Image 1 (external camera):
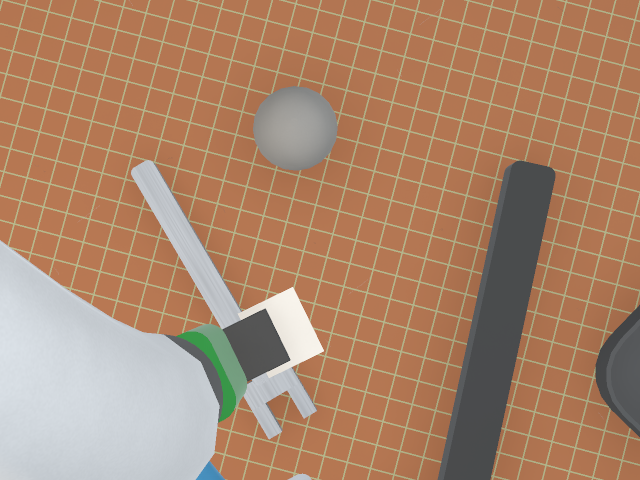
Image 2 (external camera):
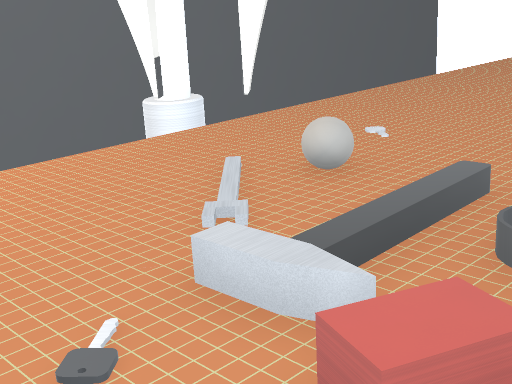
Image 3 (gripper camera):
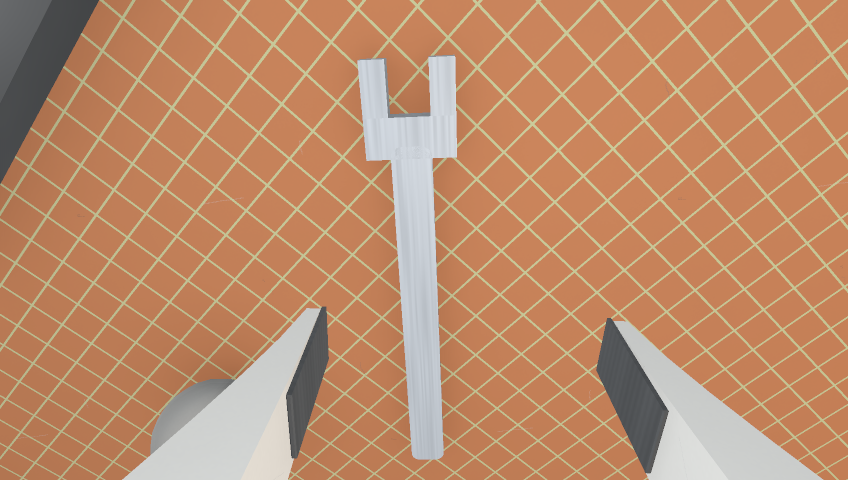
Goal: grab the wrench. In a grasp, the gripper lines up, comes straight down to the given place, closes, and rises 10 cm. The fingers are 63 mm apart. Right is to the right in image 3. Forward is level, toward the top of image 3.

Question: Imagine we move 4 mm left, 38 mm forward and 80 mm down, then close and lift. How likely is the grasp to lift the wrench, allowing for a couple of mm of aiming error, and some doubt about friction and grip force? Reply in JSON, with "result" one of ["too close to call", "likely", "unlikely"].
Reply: {"result": "likely"}
